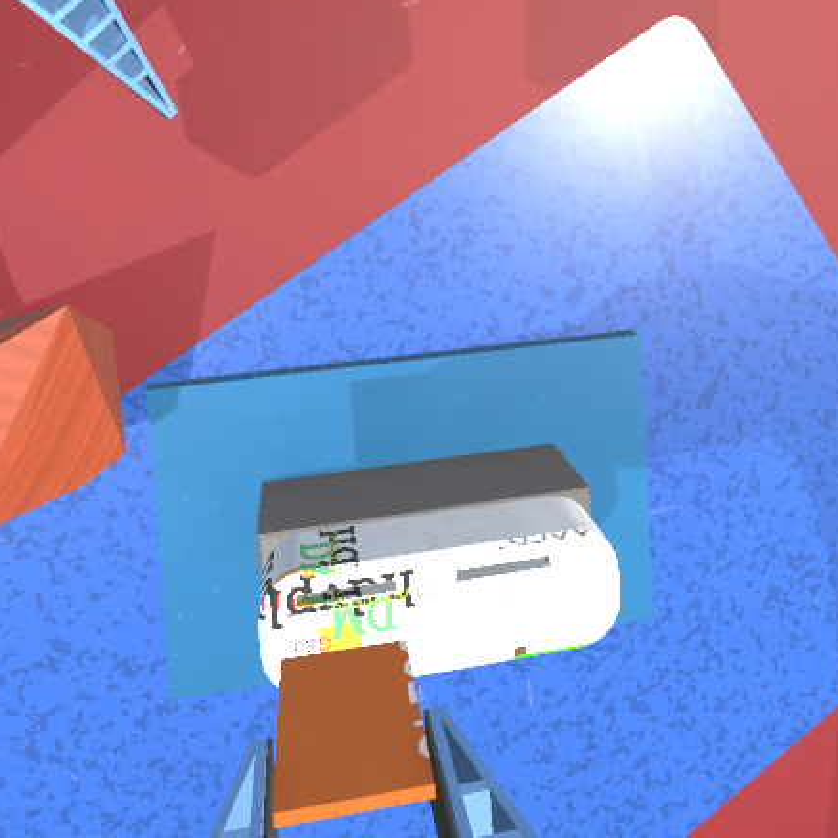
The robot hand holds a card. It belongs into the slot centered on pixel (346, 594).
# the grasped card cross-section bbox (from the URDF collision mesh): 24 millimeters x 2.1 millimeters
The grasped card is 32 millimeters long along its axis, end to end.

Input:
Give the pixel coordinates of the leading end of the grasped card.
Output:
(344, 653)
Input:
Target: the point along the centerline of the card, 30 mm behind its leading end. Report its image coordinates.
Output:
(354, 794)
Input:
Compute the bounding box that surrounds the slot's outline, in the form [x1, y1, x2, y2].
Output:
[296, 581, 396, 607]
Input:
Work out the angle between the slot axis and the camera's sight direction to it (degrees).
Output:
34.4°
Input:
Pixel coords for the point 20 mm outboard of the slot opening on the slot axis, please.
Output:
(353, 654)
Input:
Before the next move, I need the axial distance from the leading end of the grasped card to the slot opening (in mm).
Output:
37 mm
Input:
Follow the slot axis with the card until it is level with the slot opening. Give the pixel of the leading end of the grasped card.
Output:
(333, 540)
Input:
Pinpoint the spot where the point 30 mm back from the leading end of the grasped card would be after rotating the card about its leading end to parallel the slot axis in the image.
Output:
(358, 804)
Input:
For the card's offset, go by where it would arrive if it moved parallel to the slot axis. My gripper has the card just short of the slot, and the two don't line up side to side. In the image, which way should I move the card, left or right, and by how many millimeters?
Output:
Right, 2 mm
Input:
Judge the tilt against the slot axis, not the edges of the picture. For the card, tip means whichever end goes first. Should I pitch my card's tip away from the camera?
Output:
No.
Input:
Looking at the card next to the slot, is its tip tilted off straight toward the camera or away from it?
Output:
Its tip is tilted off away from the camera.
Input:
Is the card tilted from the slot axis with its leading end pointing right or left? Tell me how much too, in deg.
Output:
right, 0.9°
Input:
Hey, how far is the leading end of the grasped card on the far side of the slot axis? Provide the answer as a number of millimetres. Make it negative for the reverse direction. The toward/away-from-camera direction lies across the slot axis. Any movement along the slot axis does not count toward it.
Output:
-14
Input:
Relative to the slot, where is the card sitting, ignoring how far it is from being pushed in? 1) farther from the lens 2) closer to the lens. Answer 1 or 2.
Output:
2
